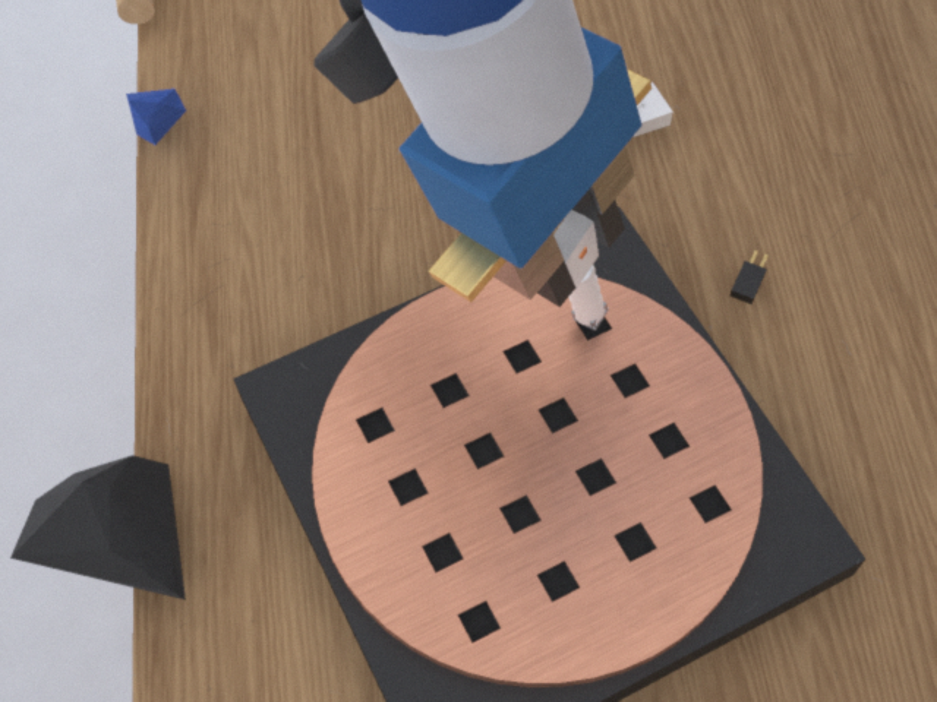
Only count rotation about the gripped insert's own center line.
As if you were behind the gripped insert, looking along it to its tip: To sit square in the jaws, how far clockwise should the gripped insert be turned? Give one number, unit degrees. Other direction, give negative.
6
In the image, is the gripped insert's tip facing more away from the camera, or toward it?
Away
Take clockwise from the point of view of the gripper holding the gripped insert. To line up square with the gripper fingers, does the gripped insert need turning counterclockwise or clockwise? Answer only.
Clockwise
